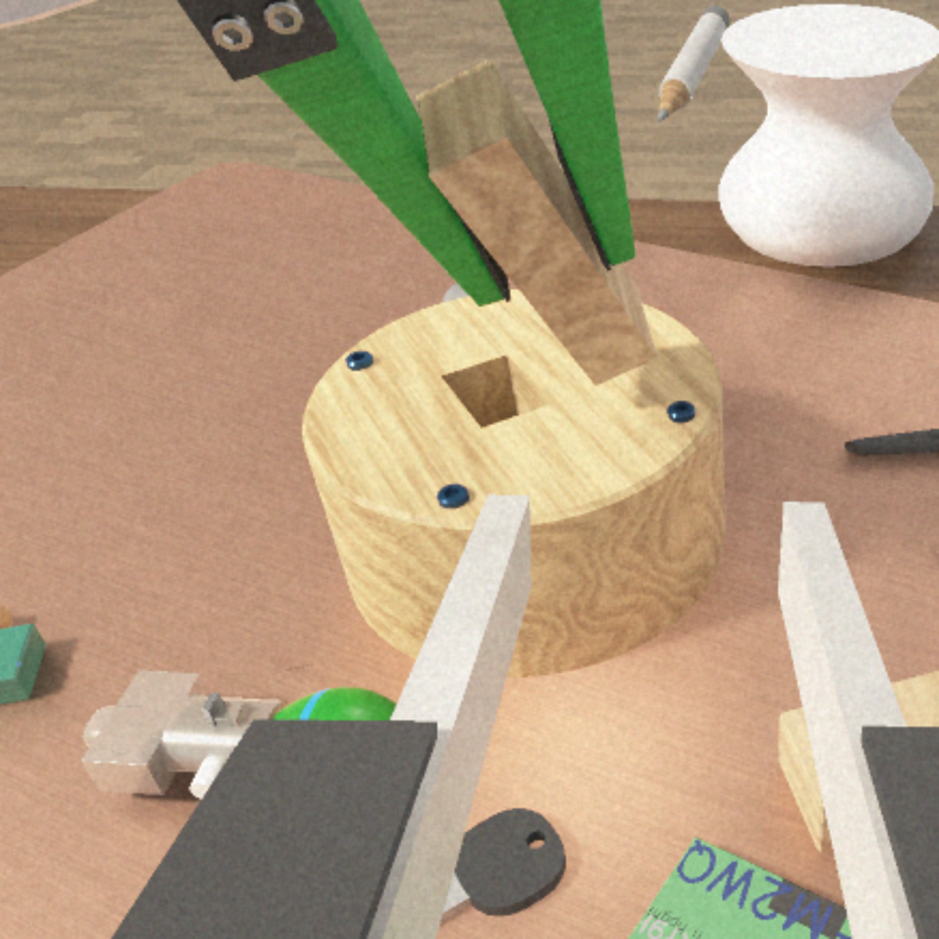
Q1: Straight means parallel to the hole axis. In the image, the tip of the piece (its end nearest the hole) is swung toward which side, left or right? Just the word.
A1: right

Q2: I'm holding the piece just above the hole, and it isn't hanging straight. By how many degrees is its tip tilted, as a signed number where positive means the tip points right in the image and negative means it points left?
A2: 22°

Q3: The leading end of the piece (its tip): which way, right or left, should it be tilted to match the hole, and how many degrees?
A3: Left, 22°

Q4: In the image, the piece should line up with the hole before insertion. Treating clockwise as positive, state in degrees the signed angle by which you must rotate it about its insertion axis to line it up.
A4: -21°

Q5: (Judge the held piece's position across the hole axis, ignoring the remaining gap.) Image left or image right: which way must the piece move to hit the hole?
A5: Image left

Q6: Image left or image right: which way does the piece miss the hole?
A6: Image right

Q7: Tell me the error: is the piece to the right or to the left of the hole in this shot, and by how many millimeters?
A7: To the right, 30 millimeters

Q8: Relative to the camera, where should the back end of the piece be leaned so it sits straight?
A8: Away from the camera

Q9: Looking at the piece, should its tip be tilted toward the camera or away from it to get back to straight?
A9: toward

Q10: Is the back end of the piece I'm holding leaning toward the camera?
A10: Yes.
